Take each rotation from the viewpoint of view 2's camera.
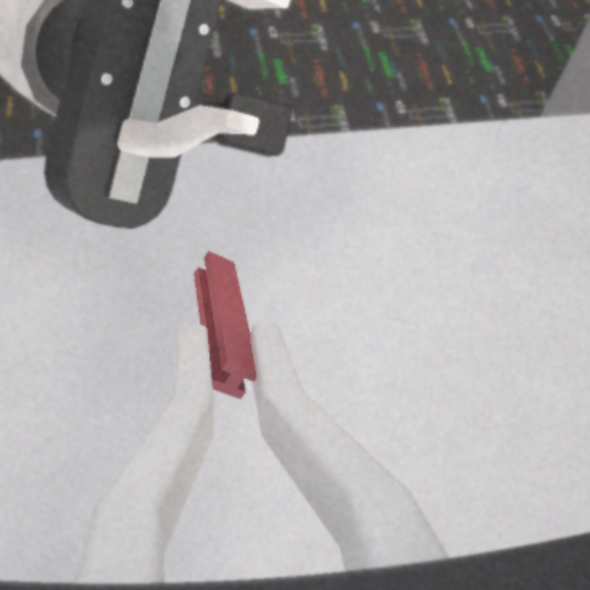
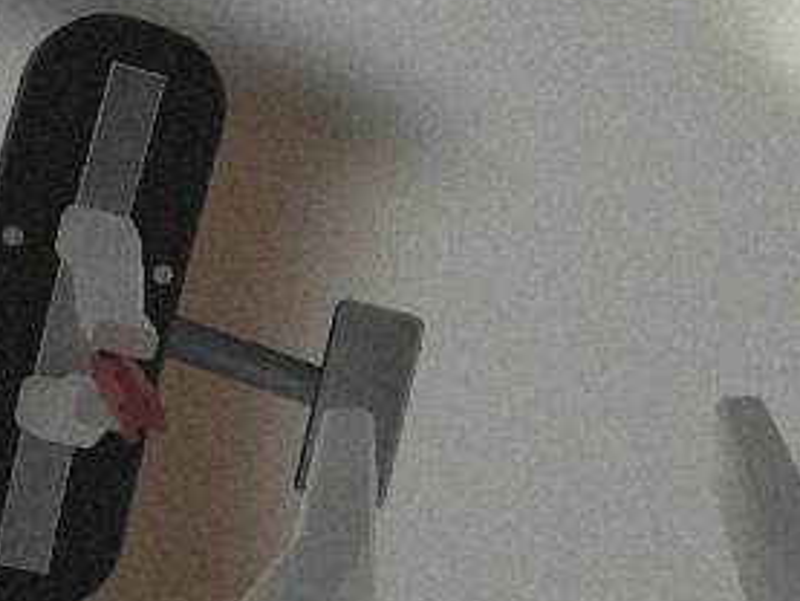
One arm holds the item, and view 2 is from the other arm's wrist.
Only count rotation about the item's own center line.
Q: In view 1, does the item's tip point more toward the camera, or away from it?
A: Away
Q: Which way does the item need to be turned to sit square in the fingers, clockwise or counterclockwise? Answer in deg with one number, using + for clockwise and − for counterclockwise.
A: 29
